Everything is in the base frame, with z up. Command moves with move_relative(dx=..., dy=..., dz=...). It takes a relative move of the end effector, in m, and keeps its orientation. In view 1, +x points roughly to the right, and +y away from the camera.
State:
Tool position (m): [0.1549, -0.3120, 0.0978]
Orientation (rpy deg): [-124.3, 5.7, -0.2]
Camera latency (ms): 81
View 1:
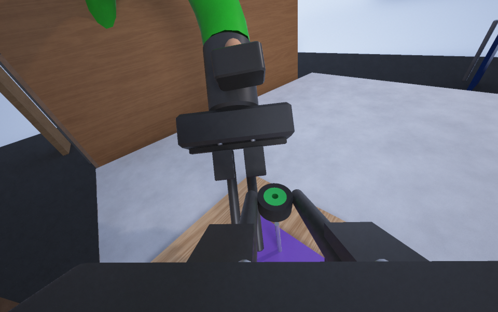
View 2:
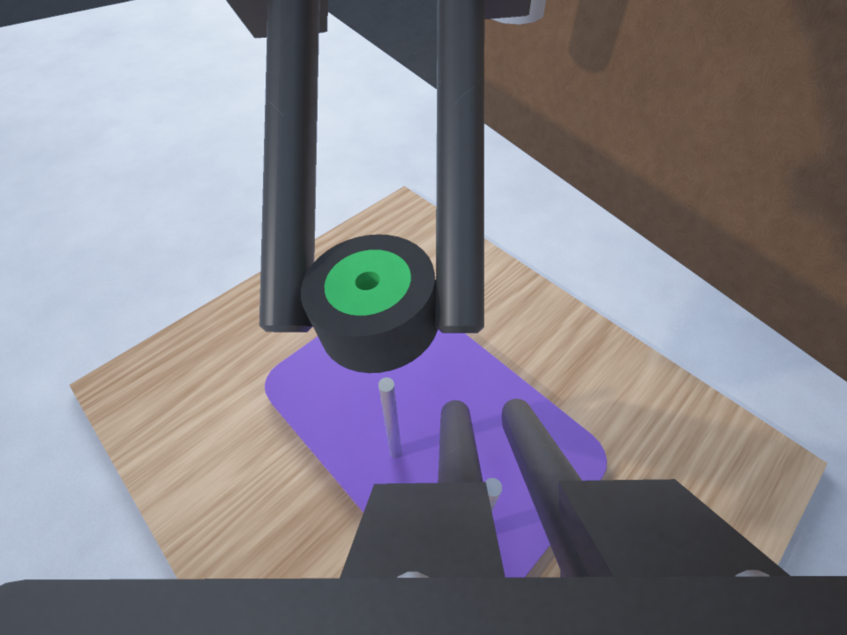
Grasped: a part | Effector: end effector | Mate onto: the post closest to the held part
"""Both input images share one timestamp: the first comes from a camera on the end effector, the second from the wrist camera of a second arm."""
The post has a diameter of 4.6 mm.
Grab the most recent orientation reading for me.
[-124.3, 5.7, -0.2]
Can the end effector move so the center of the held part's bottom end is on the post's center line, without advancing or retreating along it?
move_relative(dx=0.0002, dy=0.0016, dz=0.0000)
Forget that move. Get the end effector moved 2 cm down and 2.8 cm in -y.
move_relative(dx=0.0000, dy=-0.0280, dz=-0.0200)
